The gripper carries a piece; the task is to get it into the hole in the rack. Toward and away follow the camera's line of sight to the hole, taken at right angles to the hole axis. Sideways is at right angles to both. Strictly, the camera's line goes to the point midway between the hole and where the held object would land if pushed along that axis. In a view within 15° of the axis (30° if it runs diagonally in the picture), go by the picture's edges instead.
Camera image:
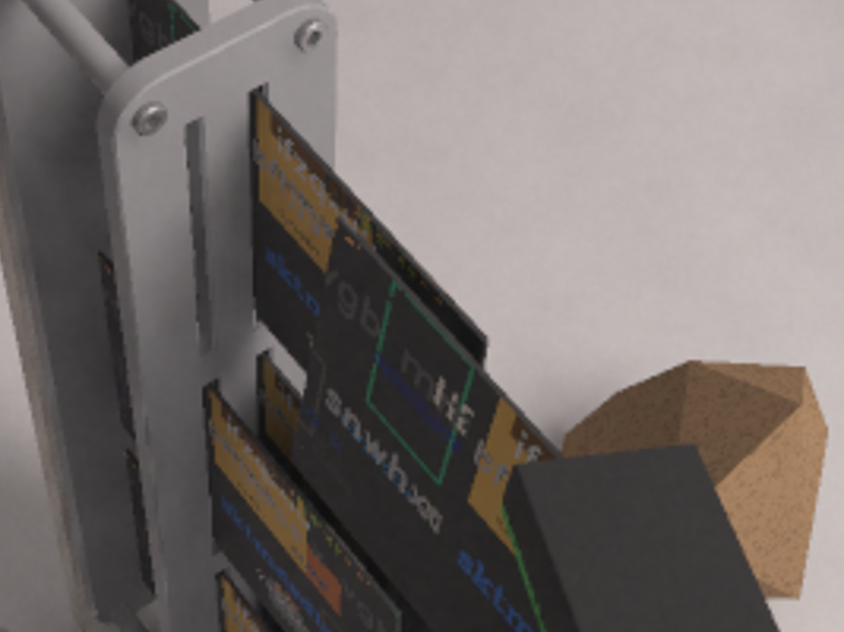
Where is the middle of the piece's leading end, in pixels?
(313, 345)
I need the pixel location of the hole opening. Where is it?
(201, 248)
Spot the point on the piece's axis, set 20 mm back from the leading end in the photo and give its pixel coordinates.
(398, 442)
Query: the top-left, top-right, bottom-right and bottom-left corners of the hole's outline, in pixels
(186, 128), (200, 120), (214, 350), (202, 357)
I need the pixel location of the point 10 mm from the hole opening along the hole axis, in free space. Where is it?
(239, 292)
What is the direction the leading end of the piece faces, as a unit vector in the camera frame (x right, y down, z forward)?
[-0.58, -0.69, 0.44]
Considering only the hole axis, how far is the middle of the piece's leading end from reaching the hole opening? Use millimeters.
26.2 mm
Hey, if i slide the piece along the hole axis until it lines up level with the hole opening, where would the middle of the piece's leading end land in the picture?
(210, 226)
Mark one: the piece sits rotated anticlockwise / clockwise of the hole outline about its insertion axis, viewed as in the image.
clockwise
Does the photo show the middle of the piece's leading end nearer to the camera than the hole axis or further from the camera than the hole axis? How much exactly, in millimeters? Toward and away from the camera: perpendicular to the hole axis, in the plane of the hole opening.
Nearer, 2.8 mm
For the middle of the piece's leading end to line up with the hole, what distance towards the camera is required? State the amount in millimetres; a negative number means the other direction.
-2.8
